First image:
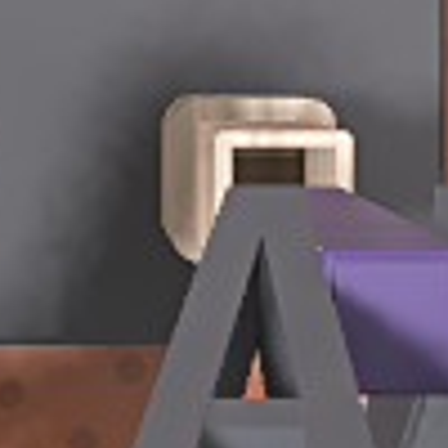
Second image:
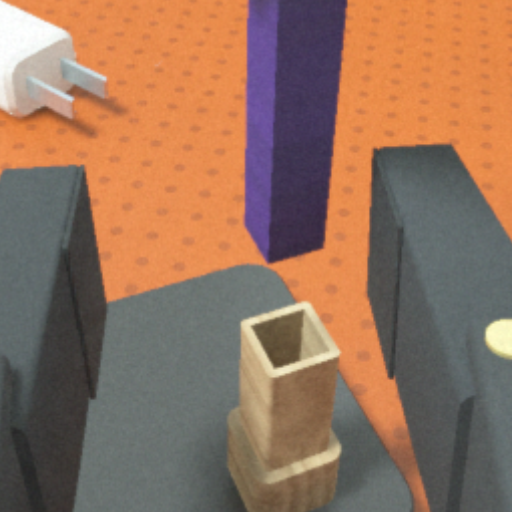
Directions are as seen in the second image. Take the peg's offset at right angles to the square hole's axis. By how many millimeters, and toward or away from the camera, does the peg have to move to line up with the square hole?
2 mm away from the camera.
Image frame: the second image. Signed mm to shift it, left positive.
-2 mm
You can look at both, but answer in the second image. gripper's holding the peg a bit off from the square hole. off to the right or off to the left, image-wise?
to the left
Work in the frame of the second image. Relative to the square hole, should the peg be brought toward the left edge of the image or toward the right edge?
It should be brought toward the right edge.
